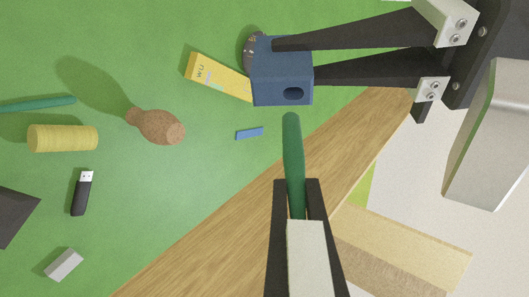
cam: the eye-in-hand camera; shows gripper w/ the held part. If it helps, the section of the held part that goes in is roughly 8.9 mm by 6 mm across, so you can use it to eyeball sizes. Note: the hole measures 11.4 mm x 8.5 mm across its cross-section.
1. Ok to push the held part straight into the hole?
Not yet. Swing the held part's back end 13° away from the viewer, pivoting on its leading end. Twist it 6° anticlockwise, as seen from its back end. Move the held part 2 mm to the right. Then push it straight in.

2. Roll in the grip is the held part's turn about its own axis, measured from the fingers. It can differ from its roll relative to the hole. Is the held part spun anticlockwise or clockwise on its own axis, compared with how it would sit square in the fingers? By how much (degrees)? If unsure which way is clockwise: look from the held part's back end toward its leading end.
6° clockwise
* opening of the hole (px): (293, 93)
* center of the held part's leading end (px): (290, 115)
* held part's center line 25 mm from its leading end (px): (292, 142)
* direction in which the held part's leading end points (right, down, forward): [0.03, -0.57, 0.82]
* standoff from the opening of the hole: 17 mm
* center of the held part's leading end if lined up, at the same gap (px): (293, 115)
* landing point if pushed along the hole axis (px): (290, 93)
